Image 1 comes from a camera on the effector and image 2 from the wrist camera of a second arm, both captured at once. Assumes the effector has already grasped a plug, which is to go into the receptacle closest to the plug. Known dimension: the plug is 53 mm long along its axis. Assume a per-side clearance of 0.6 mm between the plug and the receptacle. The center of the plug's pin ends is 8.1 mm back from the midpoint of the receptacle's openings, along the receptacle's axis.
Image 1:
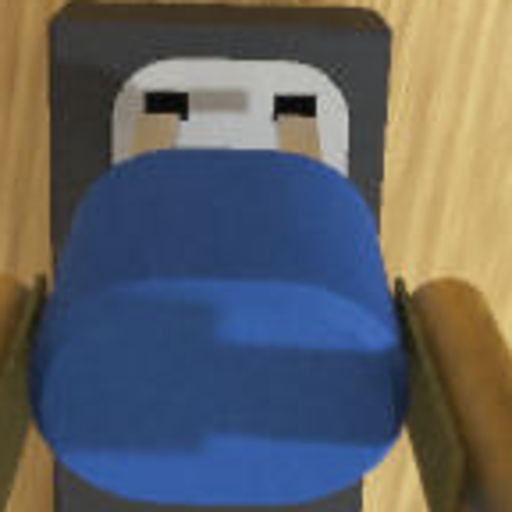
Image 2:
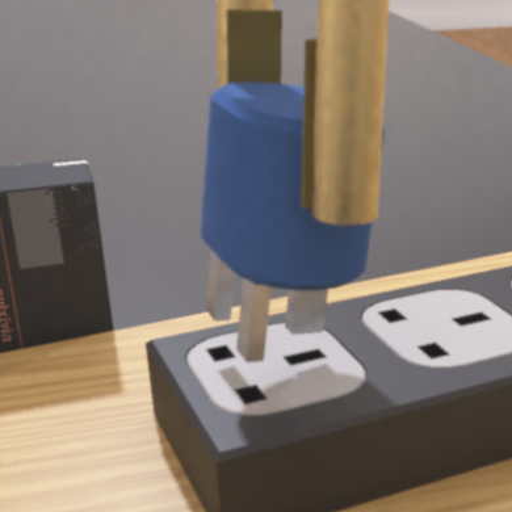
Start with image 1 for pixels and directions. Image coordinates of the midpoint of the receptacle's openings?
[229, 160]
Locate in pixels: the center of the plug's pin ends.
[226, 176]
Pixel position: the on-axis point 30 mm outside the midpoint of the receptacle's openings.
[229, 231]
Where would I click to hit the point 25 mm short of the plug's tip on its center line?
[223, 264]
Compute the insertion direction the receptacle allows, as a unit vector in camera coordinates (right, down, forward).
[-0.01, -0.21, 0.98]
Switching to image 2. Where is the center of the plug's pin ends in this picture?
[273, 333]
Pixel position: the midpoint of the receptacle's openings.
[274, 363]
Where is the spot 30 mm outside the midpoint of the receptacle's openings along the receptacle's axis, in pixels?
[267, 242]
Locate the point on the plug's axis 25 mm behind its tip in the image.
[284, 229]
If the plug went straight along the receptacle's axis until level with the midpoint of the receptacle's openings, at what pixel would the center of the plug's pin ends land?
[275, 364]
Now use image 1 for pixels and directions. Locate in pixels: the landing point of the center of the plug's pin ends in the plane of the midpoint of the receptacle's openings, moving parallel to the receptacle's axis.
[226, 160]
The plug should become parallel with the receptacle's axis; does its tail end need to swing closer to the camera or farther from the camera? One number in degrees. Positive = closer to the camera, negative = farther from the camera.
+9
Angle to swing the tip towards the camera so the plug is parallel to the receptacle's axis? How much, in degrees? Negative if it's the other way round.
-9
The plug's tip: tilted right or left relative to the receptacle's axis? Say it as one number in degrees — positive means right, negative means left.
+1
